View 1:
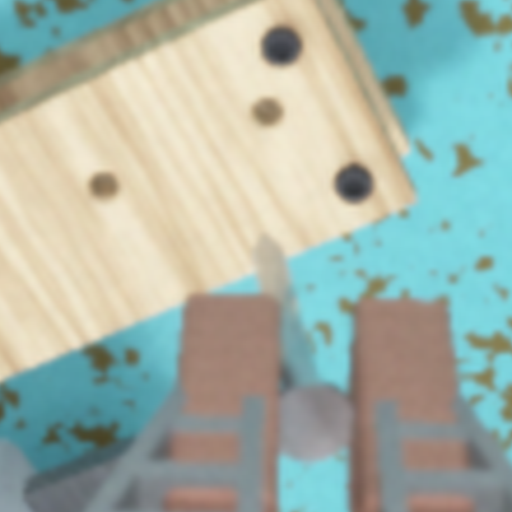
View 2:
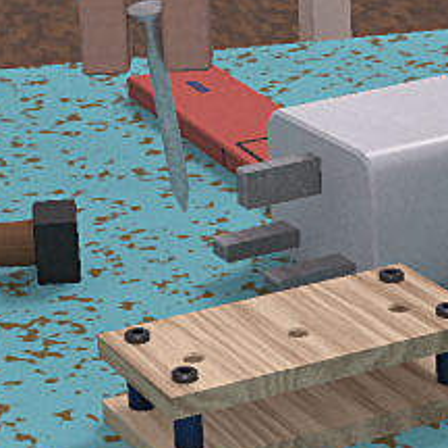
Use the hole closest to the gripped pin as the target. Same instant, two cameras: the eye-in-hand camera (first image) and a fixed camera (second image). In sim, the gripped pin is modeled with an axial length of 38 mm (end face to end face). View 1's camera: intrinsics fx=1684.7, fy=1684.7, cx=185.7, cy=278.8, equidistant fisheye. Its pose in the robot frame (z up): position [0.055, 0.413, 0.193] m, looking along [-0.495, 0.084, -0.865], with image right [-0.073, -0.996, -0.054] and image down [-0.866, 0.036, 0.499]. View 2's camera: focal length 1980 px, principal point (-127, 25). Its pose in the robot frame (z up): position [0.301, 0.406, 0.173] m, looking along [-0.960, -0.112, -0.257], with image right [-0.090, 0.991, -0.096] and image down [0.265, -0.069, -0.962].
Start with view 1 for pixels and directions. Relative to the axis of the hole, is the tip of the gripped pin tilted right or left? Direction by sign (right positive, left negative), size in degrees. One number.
-6

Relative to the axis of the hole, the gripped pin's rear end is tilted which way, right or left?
right

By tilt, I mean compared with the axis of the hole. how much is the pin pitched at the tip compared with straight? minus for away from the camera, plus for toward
-6°

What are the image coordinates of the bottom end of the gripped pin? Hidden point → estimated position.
(262, 233)

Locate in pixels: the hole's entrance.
(267, 112)

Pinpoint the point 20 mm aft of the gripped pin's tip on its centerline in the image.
(285, 322)

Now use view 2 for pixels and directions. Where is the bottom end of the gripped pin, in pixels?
(185, 212)

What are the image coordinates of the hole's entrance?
(192, 357)

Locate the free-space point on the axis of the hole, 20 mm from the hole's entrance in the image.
(186, 250)

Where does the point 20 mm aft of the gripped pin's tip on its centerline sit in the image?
(165, 107)

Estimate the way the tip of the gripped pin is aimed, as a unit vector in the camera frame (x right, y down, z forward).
[0.22, 0.92, 0.33]

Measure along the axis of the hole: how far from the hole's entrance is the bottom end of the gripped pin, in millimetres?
26.6 mm

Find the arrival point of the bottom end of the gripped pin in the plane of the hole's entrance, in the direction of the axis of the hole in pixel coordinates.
(193, 355)

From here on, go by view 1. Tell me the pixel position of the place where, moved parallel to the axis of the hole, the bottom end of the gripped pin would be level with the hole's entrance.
(266, 119)

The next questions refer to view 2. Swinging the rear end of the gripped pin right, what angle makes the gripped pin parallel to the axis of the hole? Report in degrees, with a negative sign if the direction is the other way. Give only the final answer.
7

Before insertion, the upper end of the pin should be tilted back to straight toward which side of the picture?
Right
